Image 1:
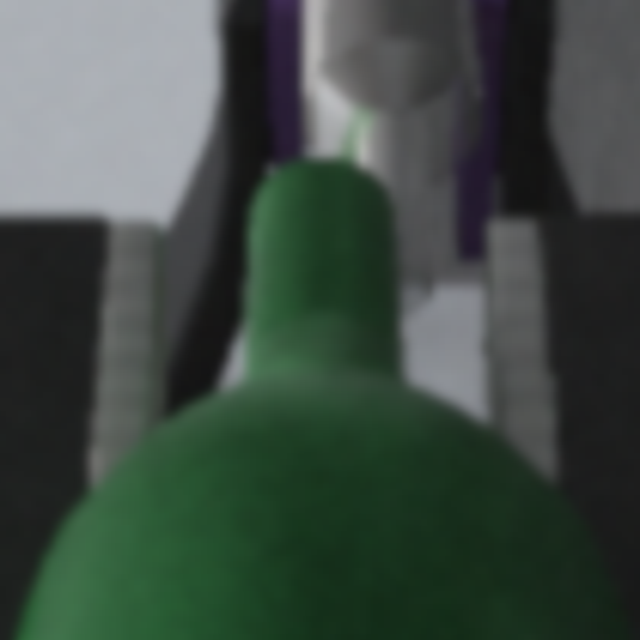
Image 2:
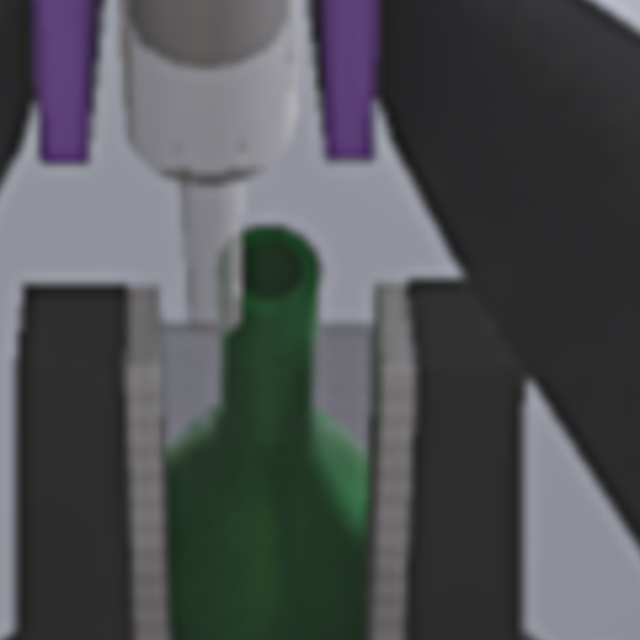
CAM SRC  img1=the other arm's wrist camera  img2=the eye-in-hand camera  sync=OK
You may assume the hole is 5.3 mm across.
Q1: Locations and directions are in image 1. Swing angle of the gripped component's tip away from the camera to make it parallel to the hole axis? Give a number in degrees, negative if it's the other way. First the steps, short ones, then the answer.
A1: Tip at [400, 290]
30 mm back along its center line: [390, 56]
If it were straight, that would be at [388, 94]
The difference has a component of 38.2 px closer to the camera
At about 14.15 px/mm, that's 38.2 / 14.15 = 2.7 mm
Its tail end leans asin(2.7 / 30) = 5° that way, so its tip points farther from the camera
Answer: -5

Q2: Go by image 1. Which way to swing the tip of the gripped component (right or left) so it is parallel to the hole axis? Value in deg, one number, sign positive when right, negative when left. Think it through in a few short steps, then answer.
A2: Tip at [400, 290]
30 mm back along its center line: [390, 56]
If it were straight, that would be at [388, 94]
The difference has a component of 3.0 px right
At about 15.38 px/mm, that's 3.0 / 15.38 = 0.2 mm
Its tail end leans asin(0.2 / 30) = 0° that way
Answer: 0

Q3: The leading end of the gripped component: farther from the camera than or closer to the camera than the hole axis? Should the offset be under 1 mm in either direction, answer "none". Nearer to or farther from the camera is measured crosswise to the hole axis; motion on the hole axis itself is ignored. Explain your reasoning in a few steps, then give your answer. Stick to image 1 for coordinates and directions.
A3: Tip at [400, 290], hole at [324, 221]
Gap along the axis ≈ 3.6 mm
Pushed straight in, it lands at [401, 318]
Its miss has a component of 99.3 px farther from the camera
Scale that way ≈ 16.43 px/mm
Offset = 99.3 / 16.43 = 6.0 mm
Answer: farther

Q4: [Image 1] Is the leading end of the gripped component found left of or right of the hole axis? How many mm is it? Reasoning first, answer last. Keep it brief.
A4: Tip at [400, 290], hole at [324, 221]
Gap along the axis ≈ 3.6 mm
Pushed straight in, it lands at [401, 318]
Its miss has a component of 74.4 px right
Scale that way ≈ 18.45 px/mm
Offset = 74.4 / 18.45 = 4.0 mm
Answer: 4.0 mm right

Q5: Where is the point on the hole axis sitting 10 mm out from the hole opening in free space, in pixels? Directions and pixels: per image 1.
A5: [324, 150]

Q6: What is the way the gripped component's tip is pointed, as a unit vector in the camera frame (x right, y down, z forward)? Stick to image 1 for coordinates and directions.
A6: [-0.03, 0.33, -0.94]

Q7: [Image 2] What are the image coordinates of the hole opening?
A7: [269, 268]

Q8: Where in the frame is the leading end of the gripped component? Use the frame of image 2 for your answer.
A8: [213, 315]

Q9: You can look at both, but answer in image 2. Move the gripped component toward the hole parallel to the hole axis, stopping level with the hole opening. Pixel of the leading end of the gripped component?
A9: [213, 341]
